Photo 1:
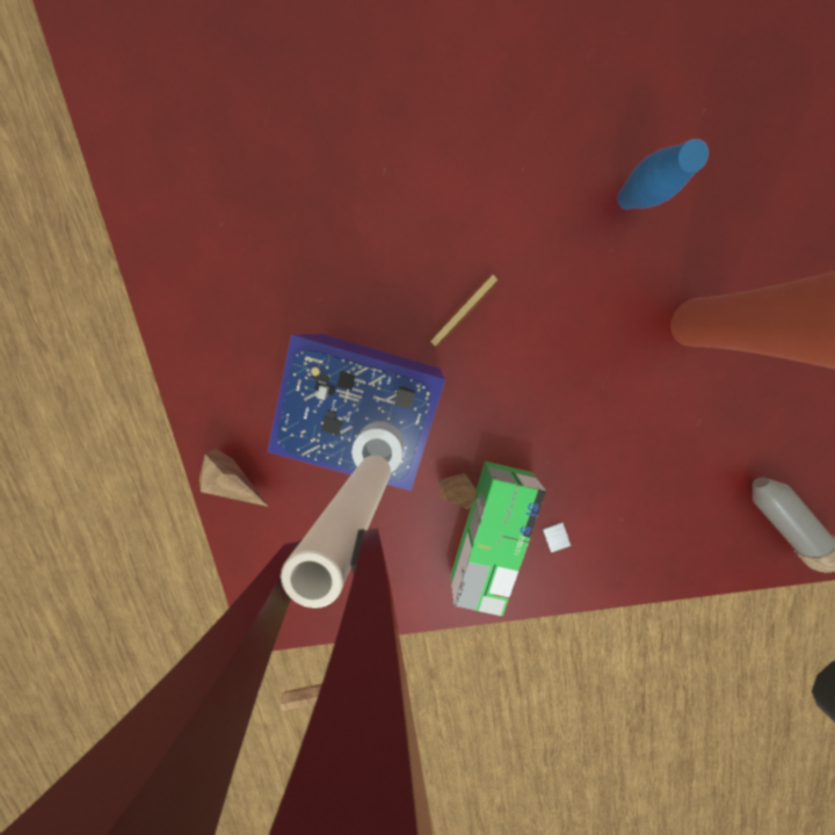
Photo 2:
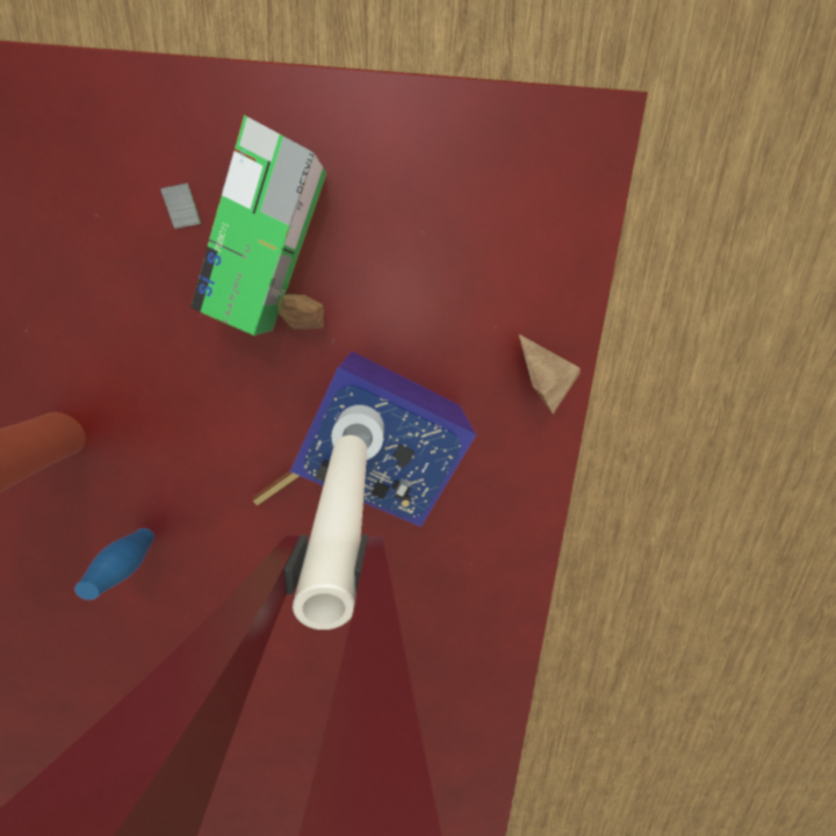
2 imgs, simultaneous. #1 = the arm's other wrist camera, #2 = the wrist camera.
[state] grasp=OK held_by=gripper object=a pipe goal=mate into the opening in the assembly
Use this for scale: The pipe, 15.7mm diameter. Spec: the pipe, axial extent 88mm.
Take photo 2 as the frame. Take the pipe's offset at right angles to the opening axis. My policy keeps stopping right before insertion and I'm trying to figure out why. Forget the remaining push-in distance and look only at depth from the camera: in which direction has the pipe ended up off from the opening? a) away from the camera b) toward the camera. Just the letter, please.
b
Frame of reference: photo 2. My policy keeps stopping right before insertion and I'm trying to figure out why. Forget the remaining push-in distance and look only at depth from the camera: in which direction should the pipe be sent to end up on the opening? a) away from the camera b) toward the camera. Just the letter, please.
a
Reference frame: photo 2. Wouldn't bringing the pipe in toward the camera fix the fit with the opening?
No
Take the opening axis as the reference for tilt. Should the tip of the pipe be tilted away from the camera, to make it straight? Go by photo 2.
Yes
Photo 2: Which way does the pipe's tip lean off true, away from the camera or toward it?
Toward
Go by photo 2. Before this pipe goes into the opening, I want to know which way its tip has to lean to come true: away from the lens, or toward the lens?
Away from the lens
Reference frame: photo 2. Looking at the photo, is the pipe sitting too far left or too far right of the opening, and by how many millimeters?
Too far left, 1.5 mm
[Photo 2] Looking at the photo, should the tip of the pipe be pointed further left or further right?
It should be pointed further right.
